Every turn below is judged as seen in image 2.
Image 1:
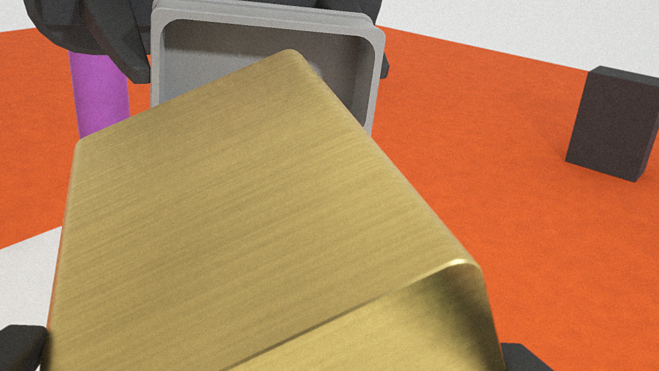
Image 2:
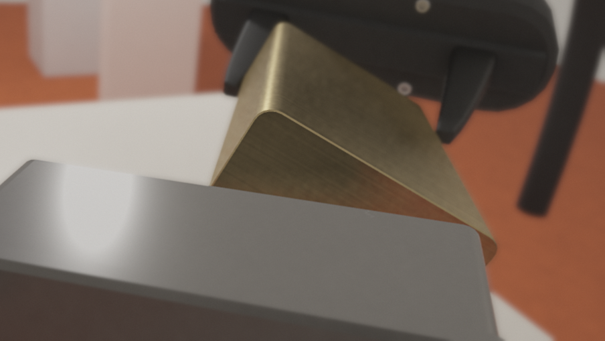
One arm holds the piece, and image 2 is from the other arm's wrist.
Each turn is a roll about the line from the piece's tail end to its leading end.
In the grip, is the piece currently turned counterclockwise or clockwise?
Clockwise
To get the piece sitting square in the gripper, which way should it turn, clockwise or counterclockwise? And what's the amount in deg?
Counterclockwise, 24 degrees
